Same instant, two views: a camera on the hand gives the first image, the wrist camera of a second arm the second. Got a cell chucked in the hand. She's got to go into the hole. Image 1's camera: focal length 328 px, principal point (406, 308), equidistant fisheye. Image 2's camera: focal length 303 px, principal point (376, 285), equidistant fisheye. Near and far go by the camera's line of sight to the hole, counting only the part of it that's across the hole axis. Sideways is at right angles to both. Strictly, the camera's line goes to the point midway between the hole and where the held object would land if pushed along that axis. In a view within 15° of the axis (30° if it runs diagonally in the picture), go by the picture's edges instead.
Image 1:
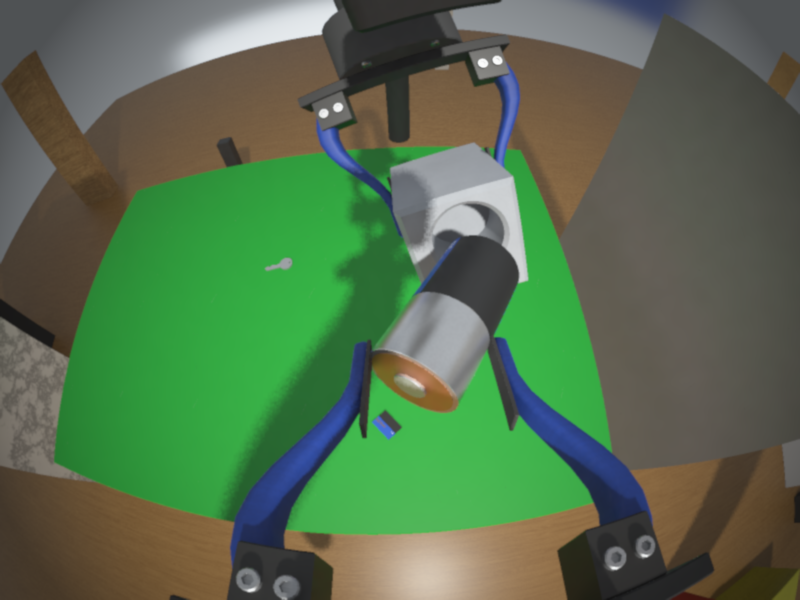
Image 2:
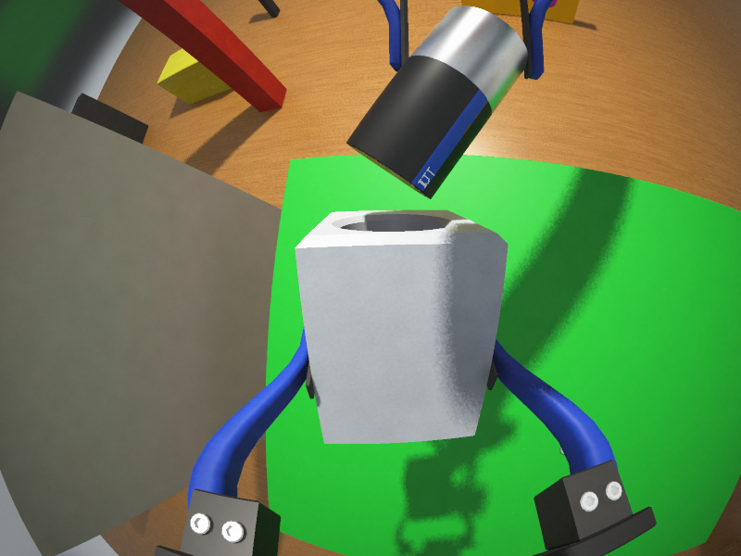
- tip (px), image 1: (482, 267)
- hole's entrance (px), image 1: (469, 239)
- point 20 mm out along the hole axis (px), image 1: (480, 263)
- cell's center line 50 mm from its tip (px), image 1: (427, 358)
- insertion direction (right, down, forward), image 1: [-0.06, -0.65, 0.76]
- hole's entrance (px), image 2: (392, 221)
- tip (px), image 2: (388, 171)
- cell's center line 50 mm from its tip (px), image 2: (471, 59)
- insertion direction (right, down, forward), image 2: [0.02, 0.94, 0.35]
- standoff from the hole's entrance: 15.9 mm
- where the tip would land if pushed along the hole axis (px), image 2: (389, 218)
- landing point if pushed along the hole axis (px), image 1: (474, 248)
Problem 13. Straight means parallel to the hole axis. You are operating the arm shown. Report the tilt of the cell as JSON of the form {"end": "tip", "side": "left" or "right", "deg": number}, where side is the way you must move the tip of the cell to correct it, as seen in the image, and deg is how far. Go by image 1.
{"end": "tip", "side": "left", "deg": 35}
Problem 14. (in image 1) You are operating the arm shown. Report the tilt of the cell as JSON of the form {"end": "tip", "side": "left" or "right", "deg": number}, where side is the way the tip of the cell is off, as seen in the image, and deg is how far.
{"end": "tip", "side": "right", "deg": 35}
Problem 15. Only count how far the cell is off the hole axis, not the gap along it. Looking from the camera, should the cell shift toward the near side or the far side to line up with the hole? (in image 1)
Near side
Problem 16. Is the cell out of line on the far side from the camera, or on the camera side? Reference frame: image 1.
On the far side from the camera, 5.3 mm.
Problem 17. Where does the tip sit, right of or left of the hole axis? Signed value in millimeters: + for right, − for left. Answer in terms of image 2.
-1.1
